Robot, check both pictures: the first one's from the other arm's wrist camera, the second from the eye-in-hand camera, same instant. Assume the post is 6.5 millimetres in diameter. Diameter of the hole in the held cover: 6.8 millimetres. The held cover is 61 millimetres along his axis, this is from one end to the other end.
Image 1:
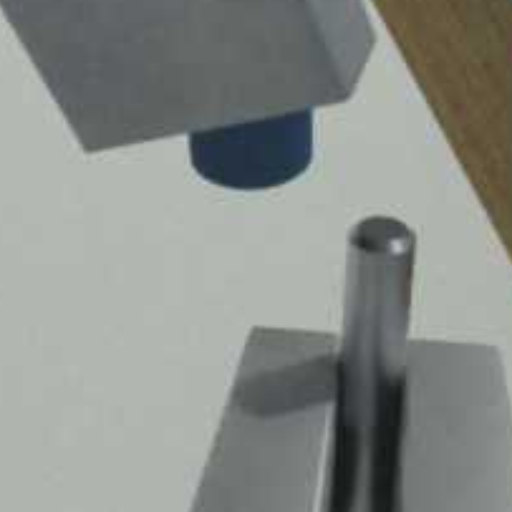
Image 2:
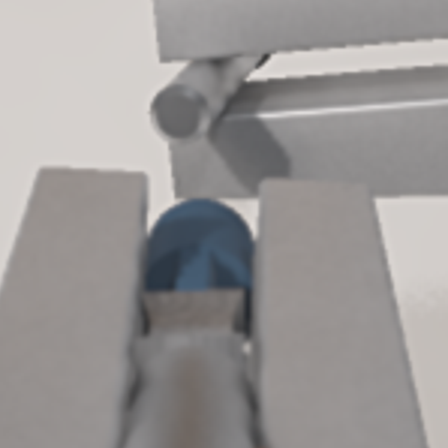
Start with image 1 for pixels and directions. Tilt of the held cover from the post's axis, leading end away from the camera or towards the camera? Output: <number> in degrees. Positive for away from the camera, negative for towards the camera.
9
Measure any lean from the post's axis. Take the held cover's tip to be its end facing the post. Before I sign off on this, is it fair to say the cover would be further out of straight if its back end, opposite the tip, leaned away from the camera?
No
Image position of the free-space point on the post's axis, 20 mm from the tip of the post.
(397, 25)
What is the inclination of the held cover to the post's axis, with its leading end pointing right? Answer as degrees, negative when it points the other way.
2
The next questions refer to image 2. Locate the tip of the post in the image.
(178, 116)
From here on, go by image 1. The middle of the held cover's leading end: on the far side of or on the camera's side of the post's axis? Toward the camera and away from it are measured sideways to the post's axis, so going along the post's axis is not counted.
camera's side
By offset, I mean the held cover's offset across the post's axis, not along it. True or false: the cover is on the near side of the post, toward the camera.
True
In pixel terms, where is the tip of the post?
(382, 228)
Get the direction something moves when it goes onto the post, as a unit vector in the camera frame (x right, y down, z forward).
[-0.05, 0.90, 0.43]
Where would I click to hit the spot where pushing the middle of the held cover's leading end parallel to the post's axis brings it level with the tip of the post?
(250, 231)
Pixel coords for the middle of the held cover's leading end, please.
(251, 156)
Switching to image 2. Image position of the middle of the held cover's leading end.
(200, 251)
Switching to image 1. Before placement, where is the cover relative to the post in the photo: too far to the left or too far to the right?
It's too far to the left.
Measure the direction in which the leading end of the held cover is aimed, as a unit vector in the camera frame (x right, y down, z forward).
[-0.01, 0.83, 0.56]
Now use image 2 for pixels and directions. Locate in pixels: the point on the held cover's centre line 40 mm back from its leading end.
(190, 433)
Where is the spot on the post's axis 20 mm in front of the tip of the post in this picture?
(136, 163)
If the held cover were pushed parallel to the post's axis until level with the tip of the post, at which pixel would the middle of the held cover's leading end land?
(213, 229)
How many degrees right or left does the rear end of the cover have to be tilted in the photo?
9° left.
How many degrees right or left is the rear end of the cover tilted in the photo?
9° right.
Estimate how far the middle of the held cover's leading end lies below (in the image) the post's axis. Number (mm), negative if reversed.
12
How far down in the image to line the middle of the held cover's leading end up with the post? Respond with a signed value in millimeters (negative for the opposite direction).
-12
